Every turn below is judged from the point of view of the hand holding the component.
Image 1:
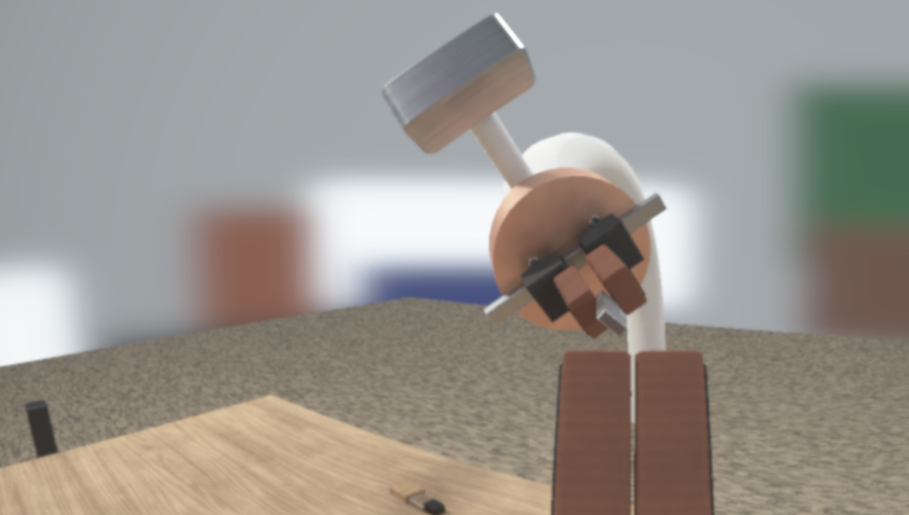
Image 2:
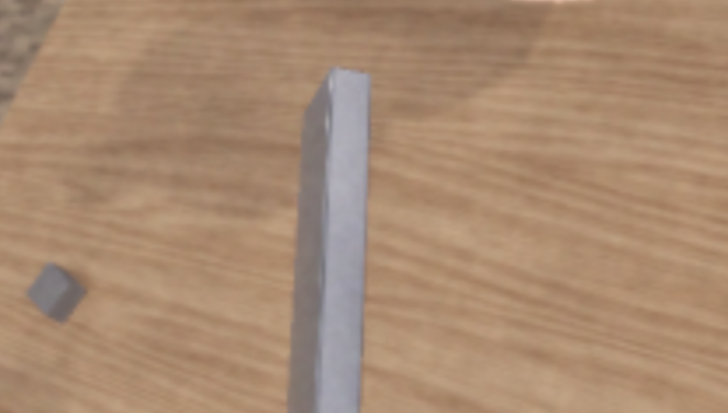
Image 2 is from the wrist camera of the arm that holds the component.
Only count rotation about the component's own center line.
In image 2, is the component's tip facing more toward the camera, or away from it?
away
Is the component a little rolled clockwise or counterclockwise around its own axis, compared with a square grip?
clockwise
